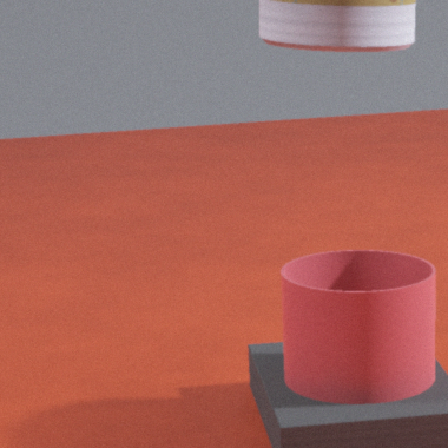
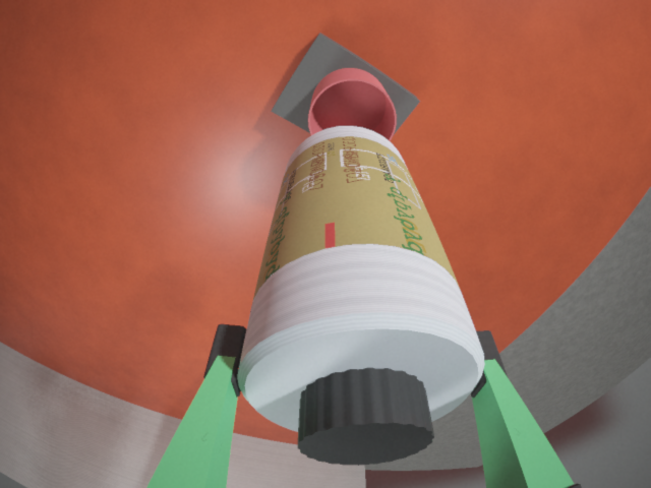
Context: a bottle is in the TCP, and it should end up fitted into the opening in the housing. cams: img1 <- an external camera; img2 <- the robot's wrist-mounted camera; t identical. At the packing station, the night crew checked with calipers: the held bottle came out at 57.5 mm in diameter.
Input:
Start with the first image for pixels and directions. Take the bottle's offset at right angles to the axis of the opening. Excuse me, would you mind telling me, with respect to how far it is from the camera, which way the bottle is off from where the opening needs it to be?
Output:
Too far from the camera
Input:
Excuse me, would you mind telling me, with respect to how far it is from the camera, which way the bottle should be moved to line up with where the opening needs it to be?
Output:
Nearer the camera
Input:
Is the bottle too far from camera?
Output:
Yes
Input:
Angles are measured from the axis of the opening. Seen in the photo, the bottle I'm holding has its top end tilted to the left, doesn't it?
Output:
No
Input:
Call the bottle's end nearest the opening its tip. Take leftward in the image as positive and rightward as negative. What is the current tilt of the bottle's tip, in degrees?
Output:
2°
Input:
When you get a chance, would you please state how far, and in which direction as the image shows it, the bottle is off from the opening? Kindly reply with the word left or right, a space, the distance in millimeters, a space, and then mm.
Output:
left 7 mm
